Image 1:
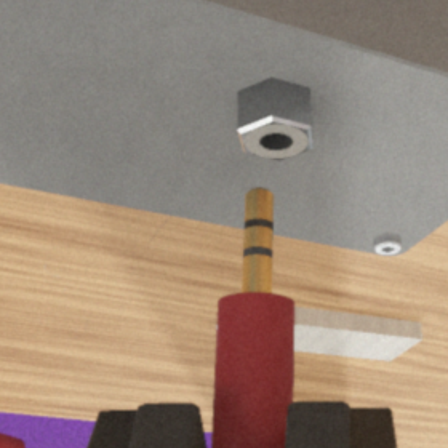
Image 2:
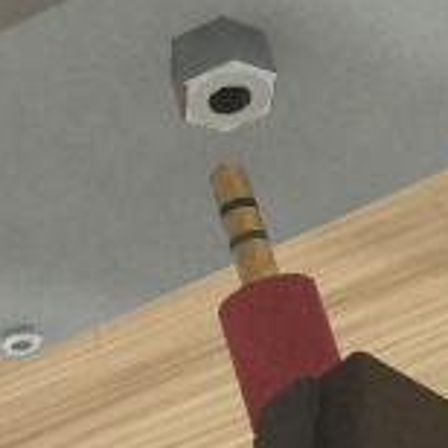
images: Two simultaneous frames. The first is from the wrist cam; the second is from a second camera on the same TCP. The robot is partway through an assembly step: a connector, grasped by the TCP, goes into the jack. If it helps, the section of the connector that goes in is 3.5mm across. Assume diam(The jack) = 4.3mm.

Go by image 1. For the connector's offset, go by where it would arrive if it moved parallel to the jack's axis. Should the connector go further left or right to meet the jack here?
right

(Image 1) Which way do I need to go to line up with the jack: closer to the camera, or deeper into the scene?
Deeper into the scene.

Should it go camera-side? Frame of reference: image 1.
No.

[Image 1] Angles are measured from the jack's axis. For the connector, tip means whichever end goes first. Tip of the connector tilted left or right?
Right

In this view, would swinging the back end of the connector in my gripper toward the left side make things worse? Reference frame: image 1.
Yes

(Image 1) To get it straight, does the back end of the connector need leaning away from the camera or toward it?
Toward the camera

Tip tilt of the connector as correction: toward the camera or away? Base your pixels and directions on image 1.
As correction, the tip should be tilted 6° away from the camera.
